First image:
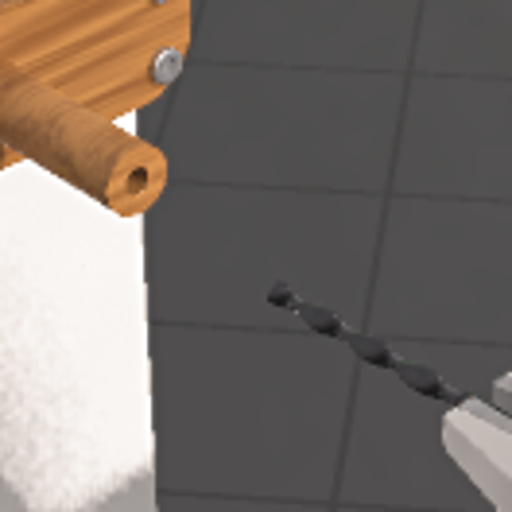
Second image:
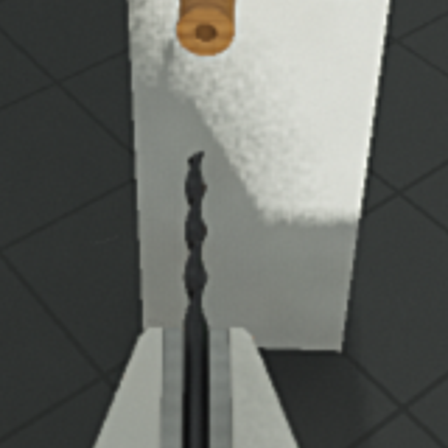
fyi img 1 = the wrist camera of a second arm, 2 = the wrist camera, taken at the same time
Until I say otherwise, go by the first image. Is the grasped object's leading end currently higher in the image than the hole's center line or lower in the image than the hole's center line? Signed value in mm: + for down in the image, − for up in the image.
+2.4
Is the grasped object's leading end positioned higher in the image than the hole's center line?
No
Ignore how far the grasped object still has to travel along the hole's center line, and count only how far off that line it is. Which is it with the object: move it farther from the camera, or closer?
Move it closer to the camera, 2.1 mm.
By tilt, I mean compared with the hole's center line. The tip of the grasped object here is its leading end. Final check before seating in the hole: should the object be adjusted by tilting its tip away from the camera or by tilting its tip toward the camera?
It should be adjusted by tilting its tip 3° away from the camera.
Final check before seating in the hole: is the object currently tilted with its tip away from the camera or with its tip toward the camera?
It is tilted with its tip 3° toward the camera.
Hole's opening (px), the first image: (137, 181)
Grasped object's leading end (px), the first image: (274, 290)
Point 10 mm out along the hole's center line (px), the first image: (192, 215)
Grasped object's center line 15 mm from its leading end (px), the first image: (372, 348)
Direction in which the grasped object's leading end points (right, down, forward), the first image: [-0.71, -0.43, 0.56]
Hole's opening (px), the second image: (205, 33)
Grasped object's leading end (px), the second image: (196, 157)
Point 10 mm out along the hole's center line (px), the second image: (202, 74)
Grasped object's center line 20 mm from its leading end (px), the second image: (196, 272)
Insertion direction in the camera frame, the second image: [0.05, -0.64, 0.77]
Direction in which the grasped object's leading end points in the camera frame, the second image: [0.00, -0.66, 0.75]
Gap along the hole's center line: 24.2 mm
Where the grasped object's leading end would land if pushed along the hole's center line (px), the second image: (203, 49)
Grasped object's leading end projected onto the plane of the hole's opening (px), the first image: (136, 205)
